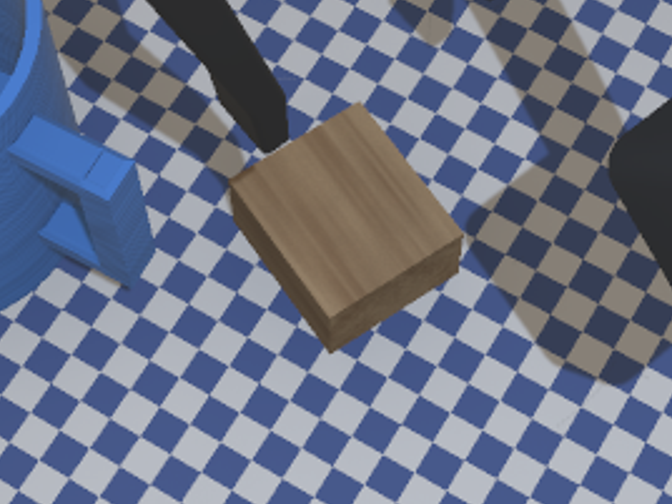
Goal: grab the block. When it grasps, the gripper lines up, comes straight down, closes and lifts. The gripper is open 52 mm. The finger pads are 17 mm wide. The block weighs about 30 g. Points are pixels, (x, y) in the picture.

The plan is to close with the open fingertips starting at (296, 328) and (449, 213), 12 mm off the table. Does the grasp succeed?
Yes
